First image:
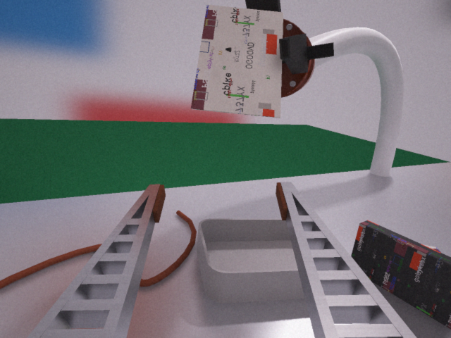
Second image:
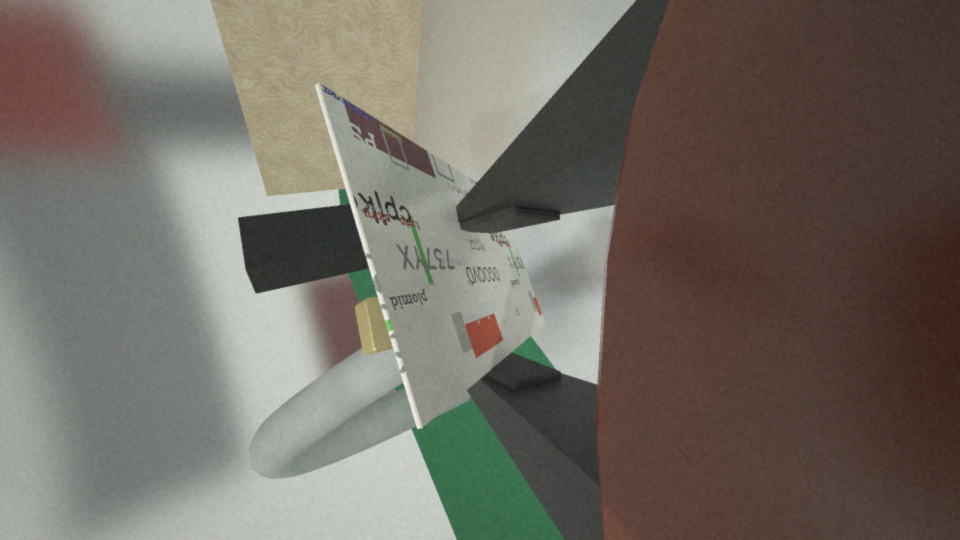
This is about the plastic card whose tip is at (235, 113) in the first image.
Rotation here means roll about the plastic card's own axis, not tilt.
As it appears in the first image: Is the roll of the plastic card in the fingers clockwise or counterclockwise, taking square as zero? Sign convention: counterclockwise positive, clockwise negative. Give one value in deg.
-20
